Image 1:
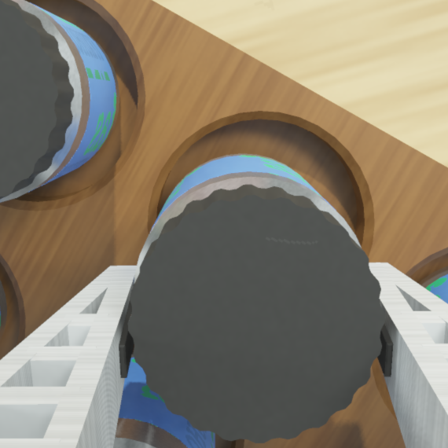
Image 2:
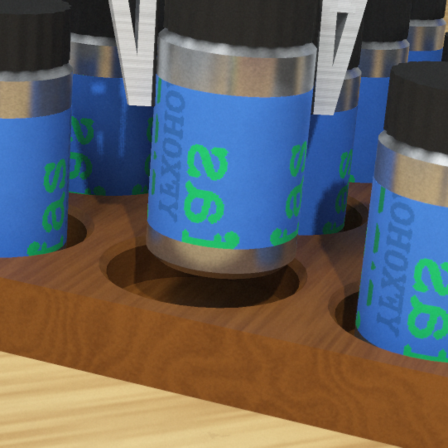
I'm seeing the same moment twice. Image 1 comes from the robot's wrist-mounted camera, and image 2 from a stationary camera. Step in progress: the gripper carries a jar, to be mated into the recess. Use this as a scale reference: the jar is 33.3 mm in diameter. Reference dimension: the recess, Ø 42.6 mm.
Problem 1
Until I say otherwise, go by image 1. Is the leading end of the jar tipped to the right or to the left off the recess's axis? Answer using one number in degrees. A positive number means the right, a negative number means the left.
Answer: 0
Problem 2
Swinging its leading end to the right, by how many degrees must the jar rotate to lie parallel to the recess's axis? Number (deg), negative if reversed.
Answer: 0
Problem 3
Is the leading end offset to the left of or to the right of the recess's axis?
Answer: left
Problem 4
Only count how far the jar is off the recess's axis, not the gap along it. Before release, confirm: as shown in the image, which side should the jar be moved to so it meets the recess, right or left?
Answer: Right
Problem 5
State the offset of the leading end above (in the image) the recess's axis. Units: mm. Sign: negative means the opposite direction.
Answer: -1.8
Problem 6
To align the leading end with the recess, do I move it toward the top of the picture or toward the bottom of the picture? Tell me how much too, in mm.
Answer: up, 1.8 mm
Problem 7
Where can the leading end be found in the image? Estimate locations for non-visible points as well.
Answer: [242, 236]
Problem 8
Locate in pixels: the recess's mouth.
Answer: [260, 225]
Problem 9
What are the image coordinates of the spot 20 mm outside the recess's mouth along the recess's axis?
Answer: [265, 243]
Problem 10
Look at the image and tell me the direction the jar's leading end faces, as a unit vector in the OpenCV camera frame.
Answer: [0.05, -0.16, 0.99]
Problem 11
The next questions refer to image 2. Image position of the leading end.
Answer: [220, 254]
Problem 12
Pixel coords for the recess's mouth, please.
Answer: [204, 267]
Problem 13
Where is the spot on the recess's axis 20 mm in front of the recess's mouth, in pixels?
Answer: [211, 180]
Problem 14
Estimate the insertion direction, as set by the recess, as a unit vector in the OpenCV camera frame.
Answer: [-0.11, 0.94, 0.31]
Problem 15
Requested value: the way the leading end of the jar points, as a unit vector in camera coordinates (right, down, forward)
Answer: [-0.11, 0.94, 0.31]
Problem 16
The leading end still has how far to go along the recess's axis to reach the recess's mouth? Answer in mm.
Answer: 2.4 mm
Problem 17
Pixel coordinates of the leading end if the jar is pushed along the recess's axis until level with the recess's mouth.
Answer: [220, 264]
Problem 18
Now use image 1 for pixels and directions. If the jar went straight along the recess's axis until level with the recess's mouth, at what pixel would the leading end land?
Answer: [241, 233]
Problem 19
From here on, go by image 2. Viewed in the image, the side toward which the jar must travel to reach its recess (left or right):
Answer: Left
